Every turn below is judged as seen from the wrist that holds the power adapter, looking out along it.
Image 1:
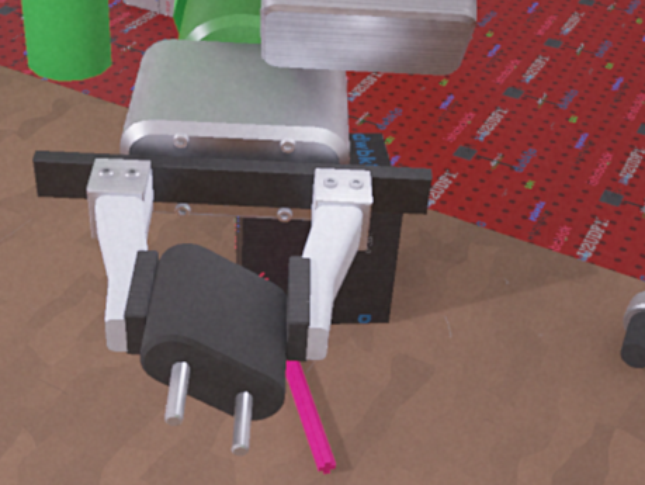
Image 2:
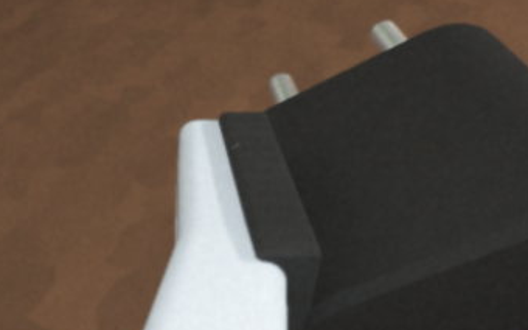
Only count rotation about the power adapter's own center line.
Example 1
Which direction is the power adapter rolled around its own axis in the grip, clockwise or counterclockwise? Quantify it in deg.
counterclockwise, 31°
